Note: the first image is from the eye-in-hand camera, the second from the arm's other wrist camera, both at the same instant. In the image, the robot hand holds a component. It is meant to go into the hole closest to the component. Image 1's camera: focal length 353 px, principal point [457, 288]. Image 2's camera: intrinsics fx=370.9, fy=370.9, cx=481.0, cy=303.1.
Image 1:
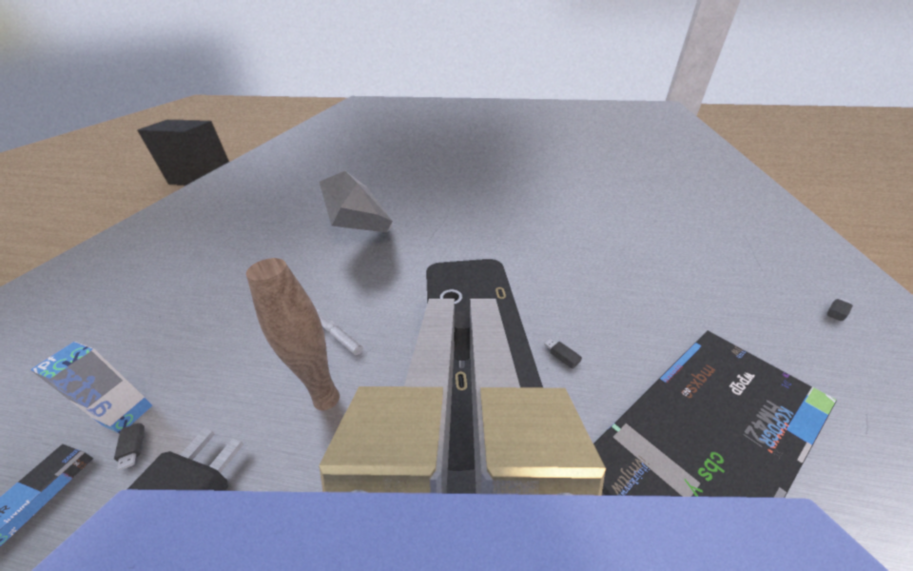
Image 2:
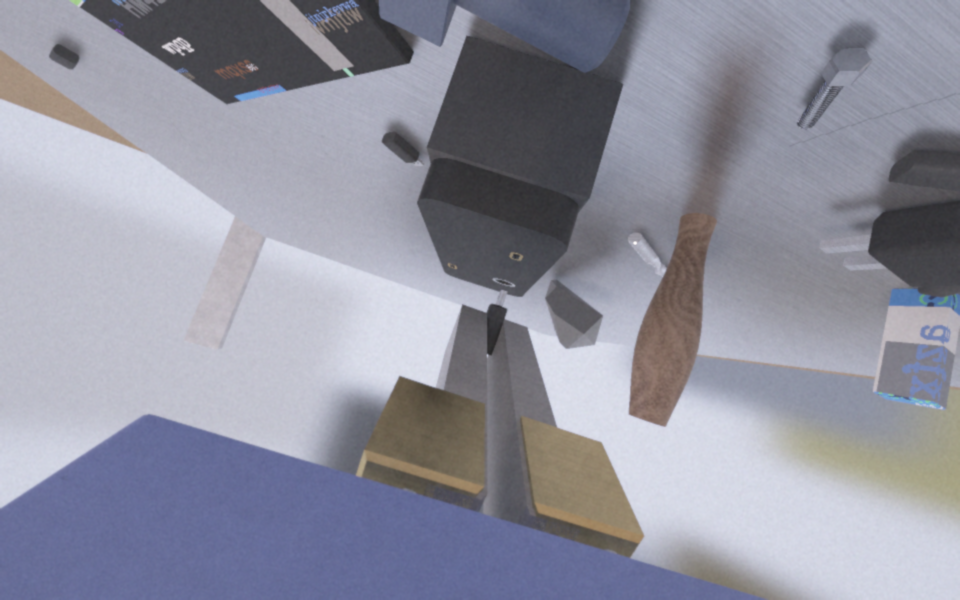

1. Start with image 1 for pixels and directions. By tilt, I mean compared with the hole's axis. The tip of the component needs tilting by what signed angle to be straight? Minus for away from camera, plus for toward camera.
-2.6°

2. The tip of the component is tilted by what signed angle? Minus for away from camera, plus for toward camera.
+2.6°

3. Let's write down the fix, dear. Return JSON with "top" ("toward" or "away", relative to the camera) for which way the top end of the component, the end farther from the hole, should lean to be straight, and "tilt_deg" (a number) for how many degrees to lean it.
{"top": "toward", "tilt_deg": 2.6}

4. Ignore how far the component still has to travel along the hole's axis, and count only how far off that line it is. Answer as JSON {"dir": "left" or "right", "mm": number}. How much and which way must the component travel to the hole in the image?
{"dir": "left", "mm": 0.7}

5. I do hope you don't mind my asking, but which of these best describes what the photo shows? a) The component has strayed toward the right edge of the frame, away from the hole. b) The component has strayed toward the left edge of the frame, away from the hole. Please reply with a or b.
a

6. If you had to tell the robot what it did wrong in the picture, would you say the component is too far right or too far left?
I'd say it's too far right.
